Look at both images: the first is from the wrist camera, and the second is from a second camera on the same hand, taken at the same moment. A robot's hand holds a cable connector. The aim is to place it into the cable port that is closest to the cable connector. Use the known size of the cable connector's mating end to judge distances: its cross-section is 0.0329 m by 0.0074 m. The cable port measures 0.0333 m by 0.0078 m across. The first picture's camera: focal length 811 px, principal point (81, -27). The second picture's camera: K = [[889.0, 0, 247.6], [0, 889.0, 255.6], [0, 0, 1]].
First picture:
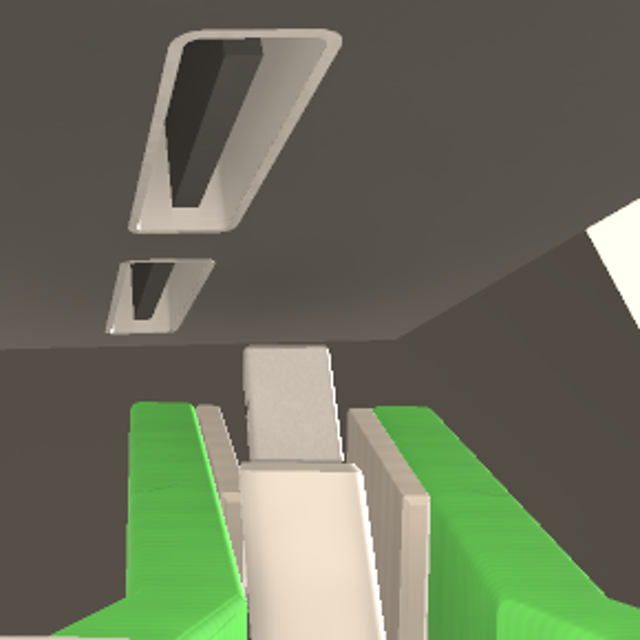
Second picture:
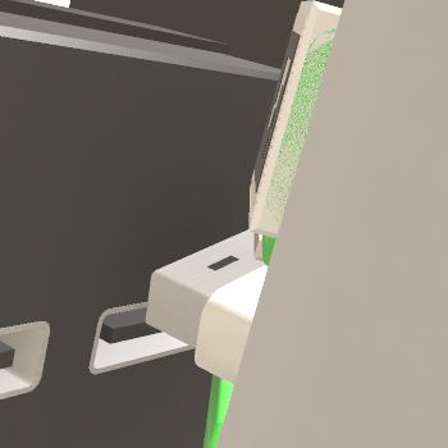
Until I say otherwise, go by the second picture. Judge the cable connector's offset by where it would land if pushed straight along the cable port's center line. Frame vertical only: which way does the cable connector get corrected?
Toward the bottom
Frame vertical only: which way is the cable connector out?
Toward the top
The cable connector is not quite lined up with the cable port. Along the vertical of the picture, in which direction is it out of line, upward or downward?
Upward
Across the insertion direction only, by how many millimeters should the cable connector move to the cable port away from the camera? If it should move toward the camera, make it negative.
+7.1 mm
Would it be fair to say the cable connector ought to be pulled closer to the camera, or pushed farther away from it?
pushed
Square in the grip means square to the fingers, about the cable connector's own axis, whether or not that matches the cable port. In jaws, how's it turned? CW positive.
-11°
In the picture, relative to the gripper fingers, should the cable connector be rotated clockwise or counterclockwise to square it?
It should be rotated clockwise.
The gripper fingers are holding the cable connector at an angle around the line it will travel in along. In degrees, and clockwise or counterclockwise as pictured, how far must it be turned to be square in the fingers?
11 degrees, clockwise
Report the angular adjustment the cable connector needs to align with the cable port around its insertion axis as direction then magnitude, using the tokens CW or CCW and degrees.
CW 11
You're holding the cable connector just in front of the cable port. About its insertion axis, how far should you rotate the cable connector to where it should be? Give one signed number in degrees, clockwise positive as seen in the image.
+11°
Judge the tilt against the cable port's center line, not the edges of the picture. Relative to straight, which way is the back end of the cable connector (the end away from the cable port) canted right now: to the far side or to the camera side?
Far side
